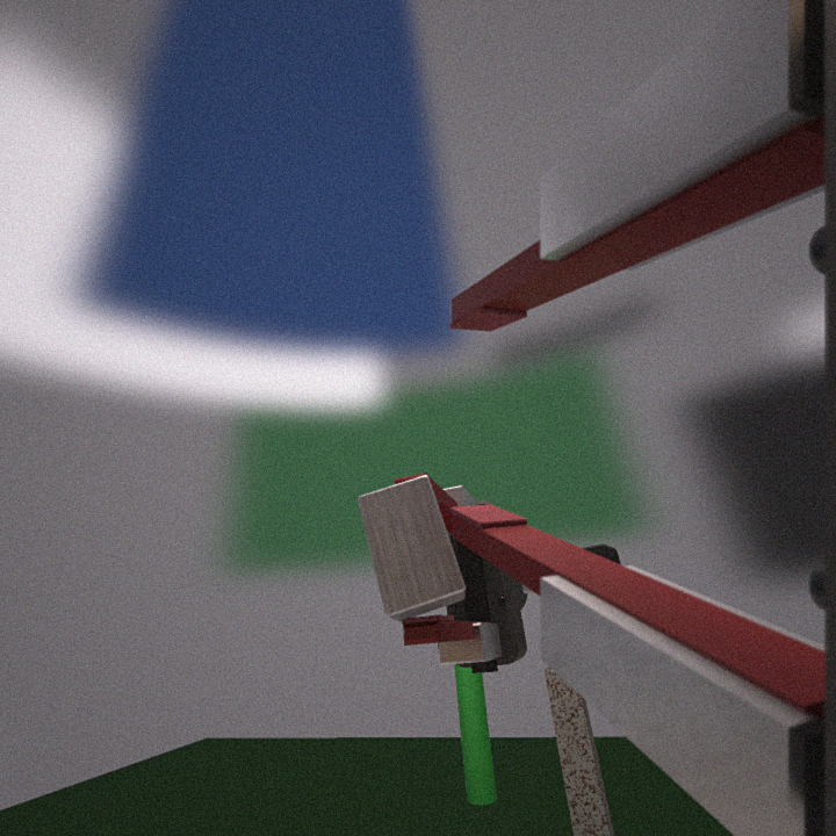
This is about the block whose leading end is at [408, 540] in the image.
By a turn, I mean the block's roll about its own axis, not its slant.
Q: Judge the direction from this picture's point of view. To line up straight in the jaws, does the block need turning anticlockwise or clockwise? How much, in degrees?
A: clockwise, 12°
